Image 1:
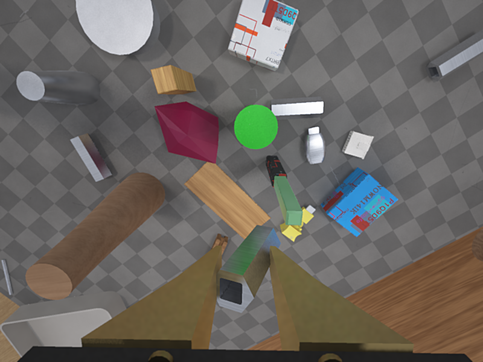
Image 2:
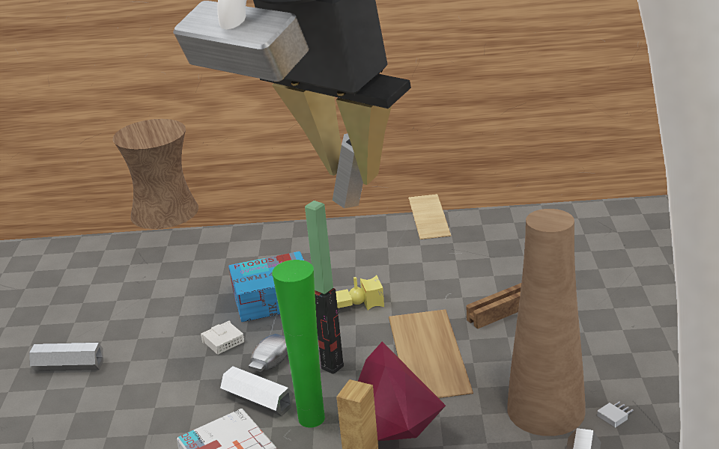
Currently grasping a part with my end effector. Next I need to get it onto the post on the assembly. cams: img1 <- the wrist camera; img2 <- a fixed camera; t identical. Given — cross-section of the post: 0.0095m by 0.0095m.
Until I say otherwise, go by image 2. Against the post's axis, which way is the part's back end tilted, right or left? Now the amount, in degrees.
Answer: right, 10.6 degrees

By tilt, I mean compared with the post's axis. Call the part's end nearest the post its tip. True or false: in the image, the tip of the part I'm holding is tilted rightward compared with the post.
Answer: False

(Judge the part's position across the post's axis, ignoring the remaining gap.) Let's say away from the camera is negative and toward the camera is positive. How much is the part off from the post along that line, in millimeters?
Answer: +2.8 mm

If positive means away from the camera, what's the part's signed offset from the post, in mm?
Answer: -2.8 mm

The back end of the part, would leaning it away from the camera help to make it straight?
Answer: Yes

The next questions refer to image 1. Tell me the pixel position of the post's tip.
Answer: (294, 219)

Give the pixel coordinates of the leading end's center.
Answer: (264, 239)

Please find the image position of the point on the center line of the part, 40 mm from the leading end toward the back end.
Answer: (238, 278)

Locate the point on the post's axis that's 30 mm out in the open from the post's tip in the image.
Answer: (306, 250)

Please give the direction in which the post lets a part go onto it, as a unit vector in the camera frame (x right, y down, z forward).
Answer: [0.02, -0.34, 0.94]

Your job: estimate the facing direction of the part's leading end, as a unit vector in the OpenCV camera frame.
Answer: [0.37, -0.20, 0.91]

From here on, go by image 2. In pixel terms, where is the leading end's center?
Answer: (346, 197)

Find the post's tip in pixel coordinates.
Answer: (314, 203)

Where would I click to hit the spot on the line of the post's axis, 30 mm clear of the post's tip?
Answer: (309, 162)

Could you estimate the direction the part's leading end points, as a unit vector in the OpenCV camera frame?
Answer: [-0.13, 0.67, 0.73]

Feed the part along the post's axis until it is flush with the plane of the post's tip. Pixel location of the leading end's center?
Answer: (347, 202)

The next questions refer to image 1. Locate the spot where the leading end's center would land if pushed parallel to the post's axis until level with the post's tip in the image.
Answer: (263, 236)
